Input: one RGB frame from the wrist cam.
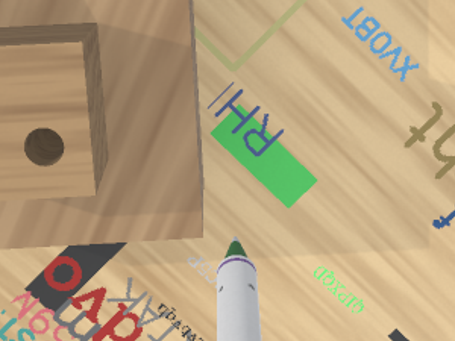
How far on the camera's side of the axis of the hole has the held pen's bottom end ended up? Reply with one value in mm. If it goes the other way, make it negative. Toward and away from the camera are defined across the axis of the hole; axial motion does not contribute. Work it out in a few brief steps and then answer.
Leading end at (235, 237), hole at (44, 147)
Gap along the axis ≈ 7.0 mm
Pushed straight in, it lands at (234, 225)
Its miss has a component of 38.2 px away from the camera
Scale that way ≈ 4.93 px/mm
Offset = 38.2 / 4.93 = 7.7 mm
Answer: -7.7
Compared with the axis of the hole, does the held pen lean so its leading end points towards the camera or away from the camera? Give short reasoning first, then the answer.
If it were straight, the held pen would be seen about 20° from end-on
It's seen about 28° from end-on
Its tail end leans 28 - 20 = 8° away from the camera, so its leading end points towards the camera
Answer: towards
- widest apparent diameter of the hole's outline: 40 px
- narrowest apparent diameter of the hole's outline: 38 px
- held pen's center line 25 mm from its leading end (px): (237, 308)
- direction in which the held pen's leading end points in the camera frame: [-0.03, -0.40, 0.92]
